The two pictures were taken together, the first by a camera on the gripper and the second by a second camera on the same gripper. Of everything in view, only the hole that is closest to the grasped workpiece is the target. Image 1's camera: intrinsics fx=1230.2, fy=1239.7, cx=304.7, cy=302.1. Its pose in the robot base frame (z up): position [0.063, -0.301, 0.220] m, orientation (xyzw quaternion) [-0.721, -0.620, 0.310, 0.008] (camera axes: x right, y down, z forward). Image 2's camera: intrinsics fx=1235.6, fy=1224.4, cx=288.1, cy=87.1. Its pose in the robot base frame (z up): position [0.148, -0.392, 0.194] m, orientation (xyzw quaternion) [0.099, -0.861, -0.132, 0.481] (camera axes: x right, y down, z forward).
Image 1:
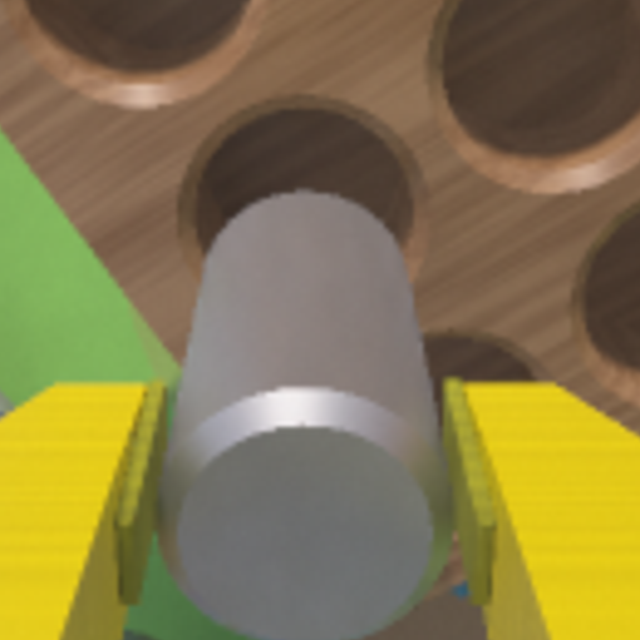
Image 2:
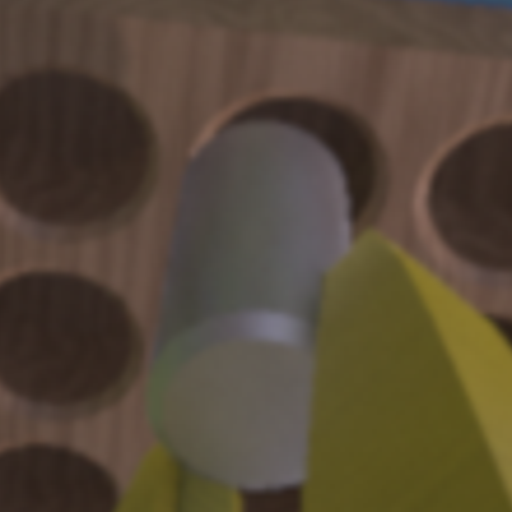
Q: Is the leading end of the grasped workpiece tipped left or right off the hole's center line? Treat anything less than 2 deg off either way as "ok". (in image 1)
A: ok

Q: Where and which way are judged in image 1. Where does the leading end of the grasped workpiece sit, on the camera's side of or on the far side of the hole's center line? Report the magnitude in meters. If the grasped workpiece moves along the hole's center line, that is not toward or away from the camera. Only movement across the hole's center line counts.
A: far side, 0.0048 m

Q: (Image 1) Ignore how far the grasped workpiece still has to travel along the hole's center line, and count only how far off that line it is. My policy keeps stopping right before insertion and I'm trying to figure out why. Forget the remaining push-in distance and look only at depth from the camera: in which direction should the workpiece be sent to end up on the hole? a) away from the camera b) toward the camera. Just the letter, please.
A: b

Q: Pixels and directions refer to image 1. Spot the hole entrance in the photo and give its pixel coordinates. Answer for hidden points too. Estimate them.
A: [303, 221]

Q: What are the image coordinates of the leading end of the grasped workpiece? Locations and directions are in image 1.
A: [305, 284]

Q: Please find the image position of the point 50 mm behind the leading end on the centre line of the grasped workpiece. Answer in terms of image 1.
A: [305, 528]

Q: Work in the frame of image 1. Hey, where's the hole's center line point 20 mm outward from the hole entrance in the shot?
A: [303, 284]

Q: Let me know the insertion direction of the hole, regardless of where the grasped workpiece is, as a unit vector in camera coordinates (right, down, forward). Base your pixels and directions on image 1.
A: [0.00, -0.39, 0.92]

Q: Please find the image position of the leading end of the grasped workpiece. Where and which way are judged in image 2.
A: [263, 189]

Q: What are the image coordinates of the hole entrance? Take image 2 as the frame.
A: [289, 180]

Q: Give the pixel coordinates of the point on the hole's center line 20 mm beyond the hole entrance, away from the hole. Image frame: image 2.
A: [289, 247]

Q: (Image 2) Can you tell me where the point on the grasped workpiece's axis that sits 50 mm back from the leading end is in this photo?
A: [254, 406]

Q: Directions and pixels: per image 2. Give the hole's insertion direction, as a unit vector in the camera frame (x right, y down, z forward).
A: [0.00, -0.40, 0.92]

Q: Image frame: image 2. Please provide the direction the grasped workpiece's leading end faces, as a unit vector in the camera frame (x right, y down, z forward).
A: [0.00, -0.40, 0.92]

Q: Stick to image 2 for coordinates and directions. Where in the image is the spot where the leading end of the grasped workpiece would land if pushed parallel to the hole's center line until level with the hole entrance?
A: [264, 163]

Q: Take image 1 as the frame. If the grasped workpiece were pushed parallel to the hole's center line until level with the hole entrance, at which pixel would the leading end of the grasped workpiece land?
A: [305, 259]
